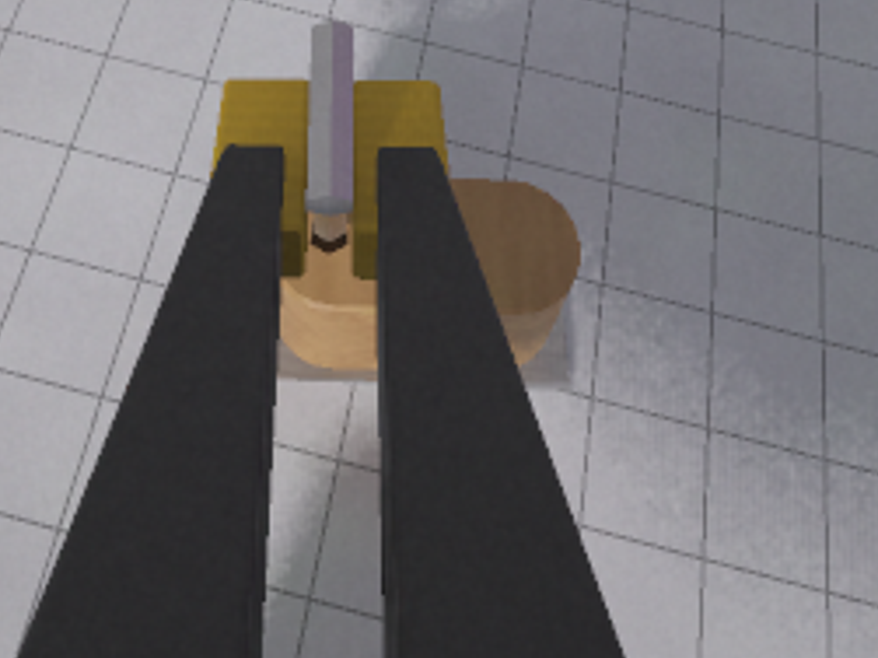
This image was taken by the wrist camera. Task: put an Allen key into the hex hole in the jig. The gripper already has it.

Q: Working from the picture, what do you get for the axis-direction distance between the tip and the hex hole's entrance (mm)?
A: 1.1 mm

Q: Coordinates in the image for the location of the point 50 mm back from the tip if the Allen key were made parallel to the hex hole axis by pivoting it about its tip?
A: (332, 44)

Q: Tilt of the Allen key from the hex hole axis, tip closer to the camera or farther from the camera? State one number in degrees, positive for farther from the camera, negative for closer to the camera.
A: 0.0

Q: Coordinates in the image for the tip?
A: (329, 224)

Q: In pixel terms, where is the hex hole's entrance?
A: (329, 233)

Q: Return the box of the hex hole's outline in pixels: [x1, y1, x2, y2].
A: [310, 214, 347, 253]

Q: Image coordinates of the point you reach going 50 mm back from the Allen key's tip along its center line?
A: (332, 44)

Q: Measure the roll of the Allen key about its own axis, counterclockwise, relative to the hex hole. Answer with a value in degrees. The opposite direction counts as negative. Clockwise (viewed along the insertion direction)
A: 0.0

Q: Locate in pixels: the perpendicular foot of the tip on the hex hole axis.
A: (329, 230)
